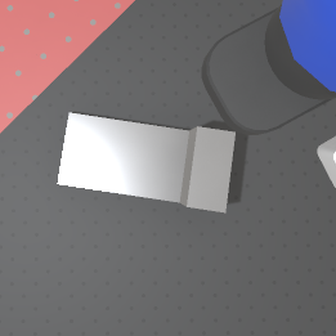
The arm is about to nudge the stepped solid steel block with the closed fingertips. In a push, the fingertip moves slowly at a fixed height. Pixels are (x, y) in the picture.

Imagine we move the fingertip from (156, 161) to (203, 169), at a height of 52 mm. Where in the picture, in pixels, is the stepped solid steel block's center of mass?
(167, 163)

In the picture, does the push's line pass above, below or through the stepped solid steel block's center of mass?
Through it

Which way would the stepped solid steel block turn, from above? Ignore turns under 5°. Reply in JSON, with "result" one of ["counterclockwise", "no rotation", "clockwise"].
{"result": "no rotation"}
